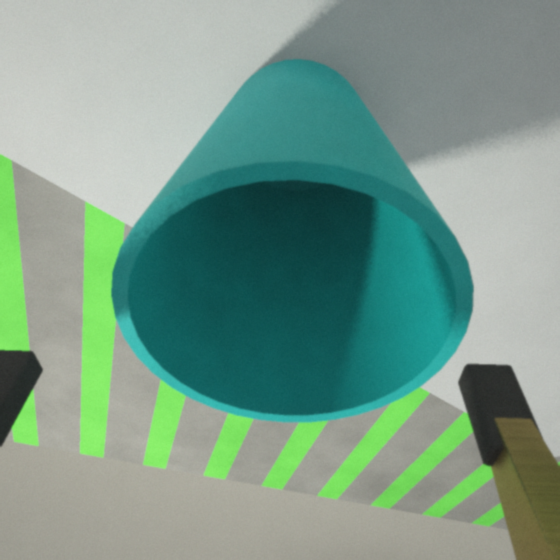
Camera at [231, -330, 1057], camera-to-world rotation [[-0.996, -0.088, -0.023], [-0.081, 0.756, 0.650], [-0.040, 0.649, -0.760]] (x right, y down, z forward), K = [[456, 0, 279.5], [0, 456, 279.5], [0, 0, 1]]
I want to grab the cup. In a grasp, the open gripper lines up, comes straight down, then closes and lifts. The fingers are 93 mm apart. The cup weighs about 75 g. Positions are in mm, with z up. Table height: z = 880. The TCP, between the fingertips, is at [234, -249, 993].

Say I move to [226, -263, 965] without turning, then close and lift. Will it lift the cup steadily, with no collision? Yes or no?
Yes
